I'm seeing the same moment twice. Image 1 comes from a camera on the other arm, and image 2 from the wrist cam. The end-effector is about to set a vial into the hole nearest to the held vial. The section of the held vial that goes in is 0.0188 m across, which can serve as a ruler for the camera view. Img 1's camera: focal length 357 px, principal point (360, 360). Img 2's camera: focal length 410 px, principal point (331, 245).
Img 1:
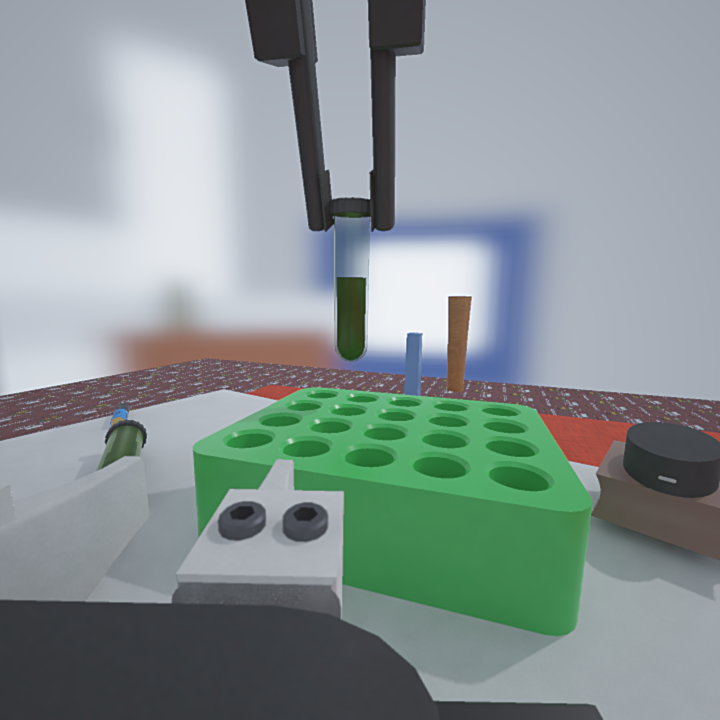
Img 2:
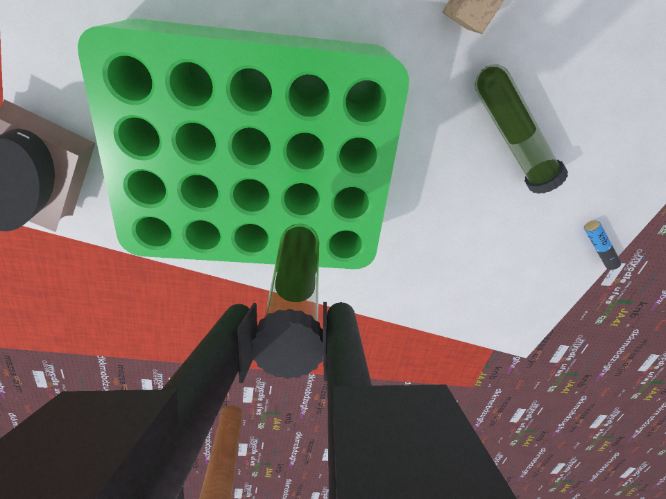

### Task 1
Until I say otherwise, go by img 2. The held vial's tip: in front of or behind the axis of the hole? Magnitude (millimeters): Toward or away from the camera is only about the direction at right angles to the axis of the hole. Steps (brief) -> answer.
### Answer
Img 2: leading end at (300, 234), hole at (301, 200)
Img 1: leading end at (350, 361), hole at (348, 409)
Let g be the gap along the axis, d the offset away from img 2's camera, and s the offset to the right in img 2
s ≈ 0.2 mm
In img 2 it looks 16.8 mm out along the axis: 0.45 g + 0.89 d = 16.8
In img 1 it looks 27.3 mm out along the axis: 0.96 g + 0.28 d + 0.09 s = 27.3
Solving: g = 26.9 mm, d = 5.3 mm
Answer: 5.3 mm behind
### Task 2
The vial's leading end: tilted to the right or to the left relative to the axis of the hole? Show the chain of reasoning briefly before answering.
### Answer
Leading end at (300, 234)
50 mm back along its center line: (294, 290)
If it were straight, that would be at (297, 300)
The difference has a component of 3.6 px to the left
At about 2.55 px/mm, that's 3.6 / 2.55 = 1.4 mm
Its rear end leans asin(1.4 / 50) = 2° that way, so its leading end points to the right
Answer: right
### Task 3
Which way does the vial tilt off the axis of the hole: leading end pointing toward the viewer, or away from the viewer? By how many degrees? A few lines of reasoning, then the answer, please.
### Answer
Leading end at (300, 234)
50 mm back along its center line: (294, 290)
If it were straight, that would be at (297, 300)
The difference has a component of 9.1 px toward the viewer
At about 1.96 px/mm, that's 9.1 / 1.96 = 4.6 mm
Its rear end leans asin(4.6 / 50) = 5° that way, so its leading end points away from the viewer
Answer: 5° away
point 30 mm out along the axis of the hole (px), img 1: (348, 357)
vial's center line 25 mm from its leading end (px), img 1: (351, 317)
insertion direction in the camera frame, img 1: [-0.01, 0.99, 0.16]
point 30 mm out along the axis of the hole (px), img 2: (300, 228)
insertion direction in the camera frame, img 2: [-0.04, -0.54, 0.84]
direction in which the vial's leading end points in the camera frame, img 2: [-0.02, -0.46, 0.89]
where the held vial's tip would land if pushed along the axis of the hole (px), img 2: (301, 209)
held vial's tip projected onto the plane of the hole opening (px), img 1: (350, 407)
